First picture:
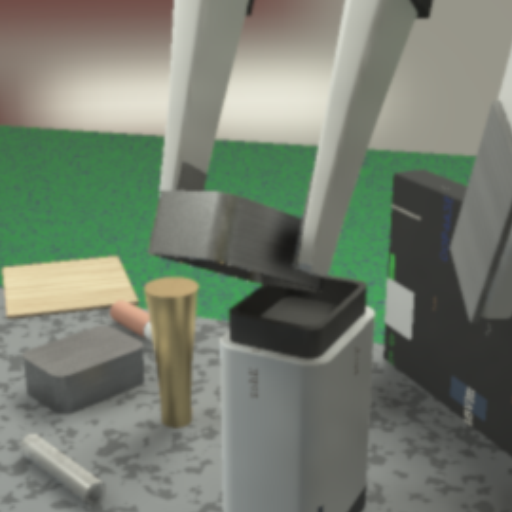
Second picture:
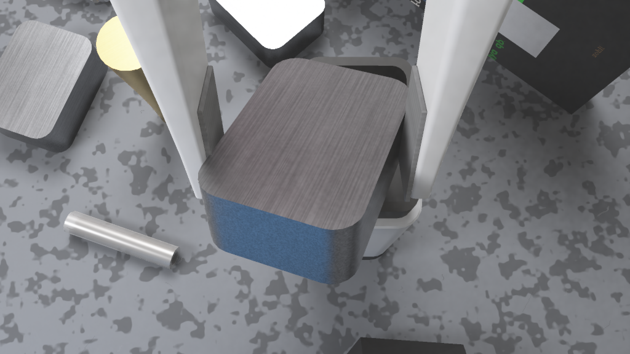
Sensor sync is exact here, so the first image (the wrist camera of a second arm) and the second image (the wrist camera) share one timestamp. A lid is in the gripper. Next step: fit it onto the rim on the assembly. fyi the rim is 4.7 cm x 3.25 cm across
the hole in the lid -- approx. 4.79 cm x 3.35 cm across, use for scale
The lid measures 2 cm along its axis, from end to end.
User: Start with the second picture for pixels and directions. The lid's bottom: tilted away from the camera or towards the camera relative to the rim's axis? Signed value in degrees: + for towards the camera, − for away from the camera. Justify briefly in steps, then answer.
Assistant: If it were straight, the lid would be seen about 14° from end-on
It's seen about 42° from end-on
Its tail end leans 42 - 14 = 28° away from the camera, so its bottom points towards the camera
Answer: 28

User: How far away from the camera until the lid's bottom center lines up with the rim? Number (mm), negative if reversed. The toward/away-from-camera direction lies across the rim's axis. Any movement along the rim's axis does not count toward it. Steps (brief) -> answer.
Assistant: The second picture: bottom at [312, 188], rim at [359, 131]
The first picture: bottom at [235, 273], rim at [300, 296]
Let g be the gap along the axis, d the offset away from the second picture's camera, and s the offset to the right in the second picture
s ≈ -10.0 mm
In the second picture it looks -16.8 mm out along the axis: 0.35 g + 0.93 d + 0.09 s = -16.8
In the first picture it looks 7.2 mm out along the axis: 0.93 g + 0.32 d - 0.2 s = 7.2
Solving: g = 13.2 mm, d = -22.1 mm
Answer: 22.1

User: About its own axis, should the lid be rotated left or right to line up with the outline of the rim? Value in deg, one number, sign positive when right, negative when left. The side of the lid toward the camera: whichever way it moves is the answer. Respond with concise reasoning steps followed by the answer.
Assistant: Across its bottom, its midline runs from [248, 170] to [381, 208]
Matched to the rim, that would run from [241, 188] to [384, 188]
So it's rolled about 21° left
Answer: 21

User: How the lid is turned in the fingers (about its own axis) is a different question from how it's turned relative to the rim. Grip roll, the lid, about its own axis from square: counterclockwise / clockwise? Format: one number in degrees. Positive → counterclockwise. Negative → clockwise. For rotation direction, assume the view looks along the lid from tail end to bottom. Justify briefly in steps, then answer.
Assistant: Across its bottom, its midline runs from [248, 170] to [381, 208]
Square in the fingers, that would run from [241, 188] to [384, 188]
So it's rolled about 21° clockwise
Answer: -21

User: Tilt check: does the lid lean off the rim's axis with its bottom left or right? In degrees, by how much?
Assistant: right, 4°

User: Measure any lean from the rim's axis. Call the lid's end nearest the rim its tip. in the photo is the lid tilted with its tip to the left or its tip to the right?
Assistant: right

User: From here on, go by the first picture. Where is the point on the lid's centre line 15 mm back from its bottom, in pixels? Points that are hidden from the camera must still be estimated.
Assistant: [245, 226]

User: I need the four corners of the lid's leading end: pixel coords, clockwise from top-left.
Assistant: [139, 251], [215, 260], [330, 293], [252, 282]

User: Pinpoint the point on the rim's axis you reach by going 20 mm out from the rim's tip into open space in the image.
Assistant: [301, 239]

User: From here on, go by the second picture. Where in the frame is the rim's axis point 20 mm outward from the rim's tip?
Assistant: [365, 103]

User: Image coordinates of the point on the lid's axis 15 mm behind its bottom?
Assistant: [312, 145]

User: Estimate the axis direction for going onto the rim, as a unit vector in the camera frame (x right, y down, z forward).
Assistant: [0.00, 0.26, 0.96]

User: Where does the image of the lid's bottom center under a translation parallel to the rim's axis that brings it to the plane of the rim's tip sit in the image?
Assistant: [312, 199]

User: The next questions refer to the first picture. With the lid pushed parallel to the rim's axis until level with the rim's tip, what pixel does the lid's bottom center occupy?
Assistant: [236, 311]

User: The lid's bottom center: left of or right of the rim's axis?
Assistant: left

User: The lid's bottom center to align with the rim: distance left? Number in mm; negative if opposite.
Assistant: -20.8
